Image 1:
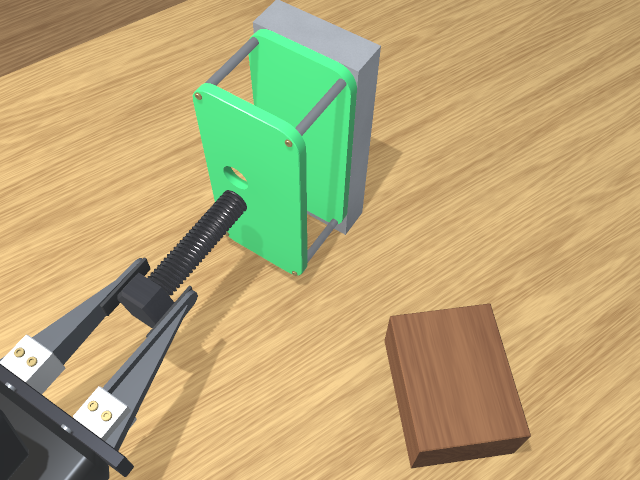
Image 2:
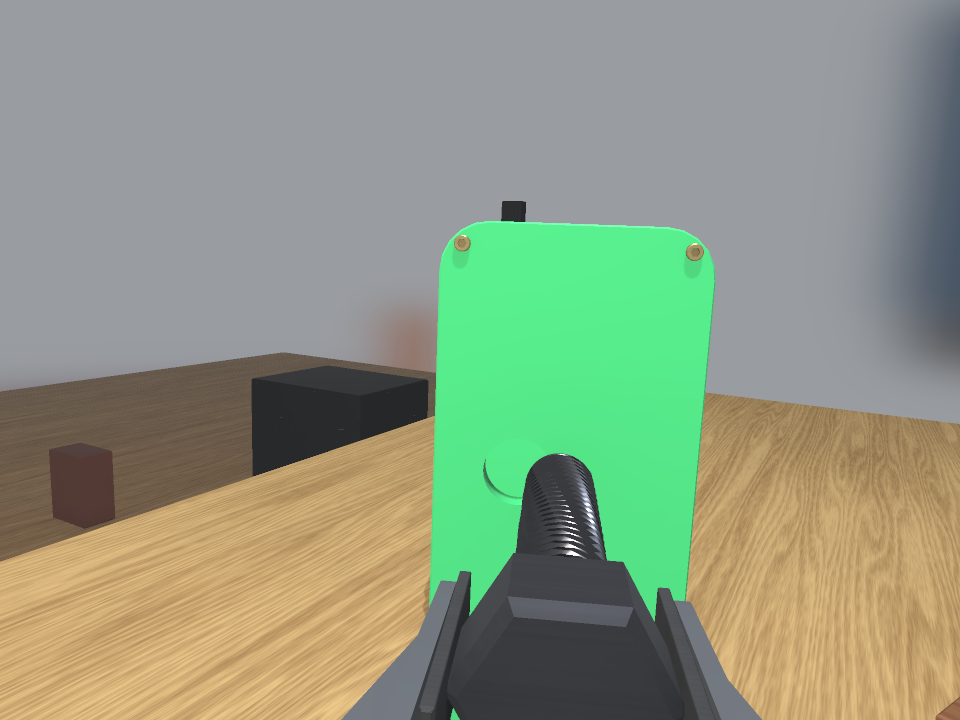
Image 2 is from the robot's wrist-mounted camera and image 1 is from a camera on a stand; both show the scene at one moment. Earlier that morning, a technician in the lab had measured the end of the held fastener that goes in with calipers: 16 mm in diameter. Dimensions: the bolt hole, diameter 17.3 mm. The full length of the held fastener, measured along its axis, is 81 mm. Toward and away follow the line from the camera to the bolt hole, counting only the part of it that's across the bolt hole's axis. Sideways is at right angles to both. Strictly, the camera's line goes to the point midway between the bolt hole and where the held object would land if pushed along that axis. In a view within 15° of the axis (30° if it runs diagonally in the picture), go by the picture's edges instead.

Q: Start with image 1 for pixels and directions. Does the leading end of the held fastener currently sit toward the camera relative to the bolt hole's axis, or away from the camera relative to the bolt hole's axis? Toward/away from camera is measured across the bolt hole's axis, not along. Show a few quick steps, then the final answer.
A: Image 1: tip at (236, 200), bolt hole at (235, 177)
Image 2: tip at (559, 485), bolt hole at (517, 472)
Let g be the gap along the axis, d the offset away from image 1's camera, and s the offset to the right in image 1
s ≈ 8.3 mm
In image 1 it looks 8.8 mm out along the axis: 0.9 g + 0.44 d - 0.01 s = 8.8
In image 2 it looks 1.2 mm out along the axis: 0.3 g + 0.89 d + 0.34 s = 1.2
Solving: g = 12.9 mm, d = -6.2 mm
=> Toward
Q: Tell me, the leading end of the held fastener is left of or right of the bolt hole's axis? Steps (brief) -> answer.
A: Tip at (236, 200), bolt hole at (235, 177)
Gap along the axis ≈ 12.8 mm
Pushed straight in, it lands at (250, 184)
Its miss has a component of 15.0 px right
Scale that way ≈ 1.82 px/mm
Offset = 15.0 / 1.82 = 8.2 mm
=> Right
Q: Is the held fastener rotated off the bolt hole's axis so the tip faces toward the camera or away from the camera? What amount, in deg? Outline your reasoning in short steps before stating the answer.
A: Tip at (236, 200)
50 mm back along its center line: (177, 266)
If it were straight, that would be at (177, 266)
The difference has a component of 0.0 px toward the camera
At about 0.58 px/mm, that's 0.0 / 0.58 = 0.0 mm
Its tail end leans asin(0.0 / 50) = 0° that way
=> 0°
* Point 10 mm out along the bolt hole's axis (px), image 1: (224, 189)
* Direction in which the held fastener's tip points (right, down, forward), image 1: [0.55, -0.71, 0.44]
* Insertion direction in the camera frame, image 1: [0.55, -0.71, 0.44]
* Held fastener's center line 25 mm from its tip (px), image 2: (559, 526)
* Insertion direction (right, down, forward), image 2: [0.10, -0.16, 0.98]
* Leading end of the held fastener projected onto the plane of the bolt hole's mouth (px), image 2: (558, 468)
